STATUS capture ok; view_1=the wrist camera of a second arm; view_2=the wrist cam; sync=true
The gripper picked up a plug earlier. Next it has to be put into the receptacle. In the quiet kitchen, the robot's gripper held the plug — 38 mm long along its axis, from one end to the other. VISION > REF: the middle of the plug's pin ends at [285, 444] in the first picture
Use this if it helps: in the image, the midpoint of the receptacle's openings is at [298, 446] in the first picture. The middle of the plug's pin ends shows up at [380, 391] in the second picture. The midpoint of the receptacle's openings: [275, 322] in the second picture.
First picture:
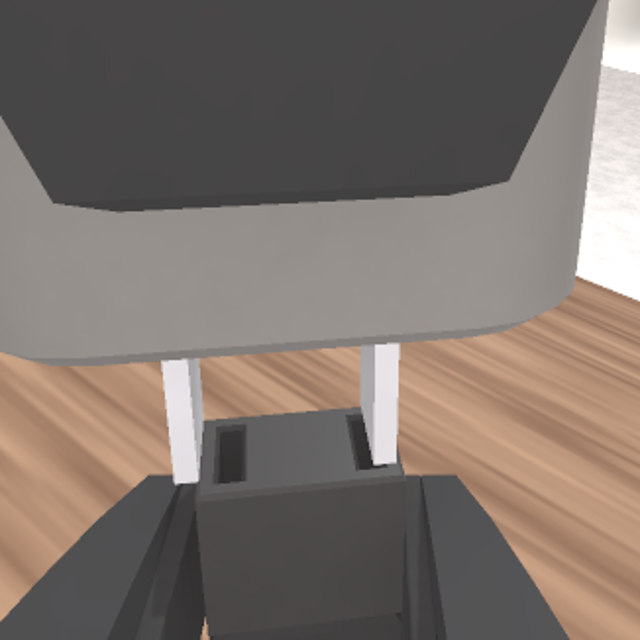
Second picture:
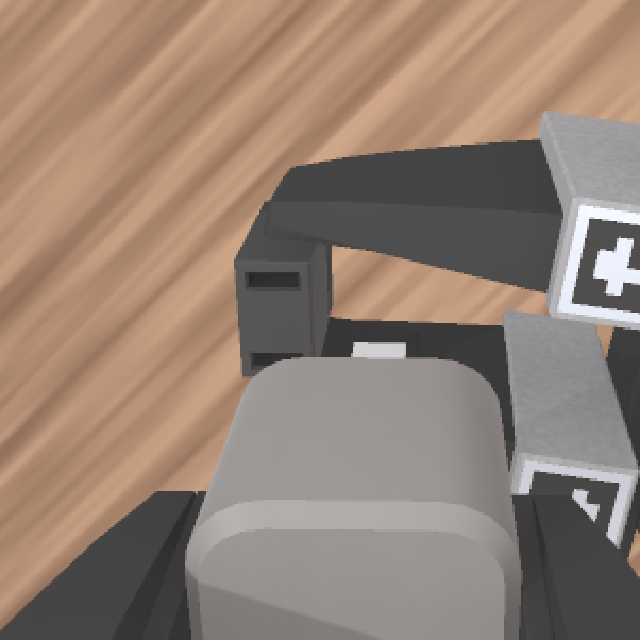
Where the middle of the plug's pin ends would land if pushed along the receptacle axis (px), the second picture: [386, 332]
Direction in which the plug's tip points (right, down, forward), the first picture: [0.00, 0.93, 0.36]
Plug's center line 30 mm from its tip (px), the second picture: [361, 589]
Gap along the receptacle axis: 13.8 mm
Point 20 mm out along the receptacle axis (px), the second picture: [244, 410]
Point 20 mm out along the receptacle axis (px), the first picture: [292, 256]
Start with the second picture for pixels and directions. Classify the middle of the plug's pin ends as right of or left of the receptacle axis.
Right
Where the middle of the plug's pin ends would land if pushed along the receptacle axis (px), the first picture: [291, 592]
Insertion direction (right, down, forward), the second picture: [0.01, -0.29, 0.96]
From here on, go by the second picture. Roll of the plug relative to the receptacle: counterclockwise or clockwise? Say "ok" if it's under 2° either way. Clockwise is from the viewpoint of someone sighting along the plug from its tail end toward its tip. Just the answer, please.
ok
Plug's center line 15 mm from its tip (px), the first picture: [277, 247]
